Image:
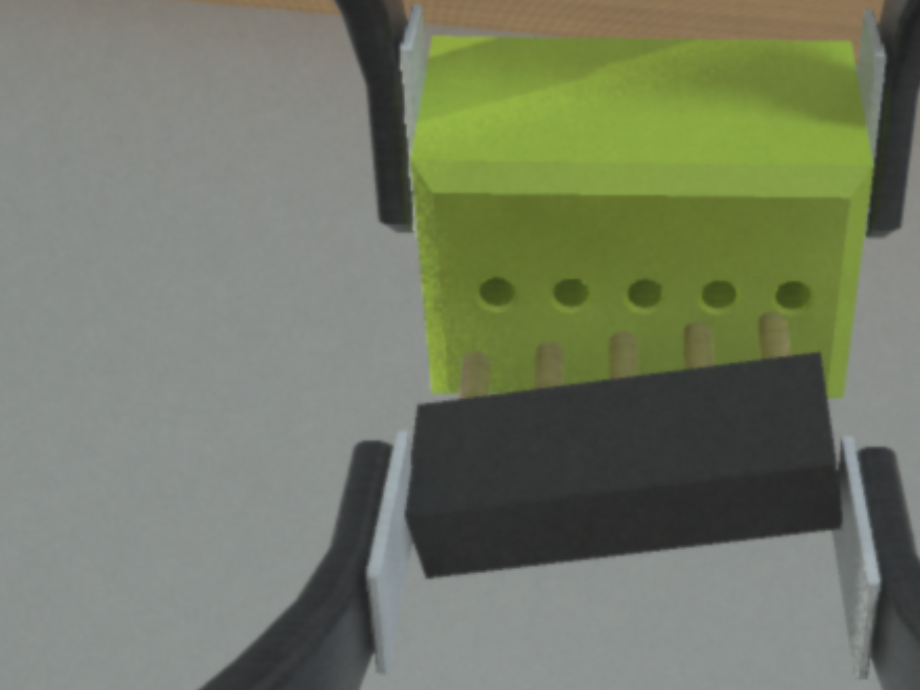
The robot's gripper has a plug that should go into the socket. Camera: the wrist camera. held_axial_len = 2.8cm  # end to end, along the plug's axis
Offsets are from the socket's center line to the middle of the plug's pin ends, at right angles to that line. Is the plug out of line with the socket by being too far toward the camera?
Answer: No
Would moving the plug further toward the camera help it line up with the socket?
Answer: Yes
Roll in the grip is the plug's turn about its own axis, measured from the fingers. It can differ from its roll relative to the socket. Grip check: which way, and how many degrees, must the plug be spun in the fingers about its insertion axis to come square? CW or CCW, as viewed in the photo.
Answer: CW 10°
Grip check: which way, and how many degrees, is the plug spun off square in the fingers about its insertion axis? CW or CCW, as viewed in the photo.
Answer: CCW 10°
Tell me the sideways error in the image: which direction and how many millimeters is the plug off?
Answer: Left, 2 mm
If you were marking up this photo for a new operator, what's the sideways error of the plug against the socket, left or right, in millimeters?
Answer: Left, 2 mm
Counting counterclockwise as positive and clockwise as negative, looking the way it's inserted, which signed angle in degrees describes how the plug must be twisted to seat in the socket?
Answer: -10°
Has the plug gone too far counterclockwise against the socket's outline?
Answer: Yes
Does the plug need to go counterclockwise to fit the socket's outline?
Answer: No
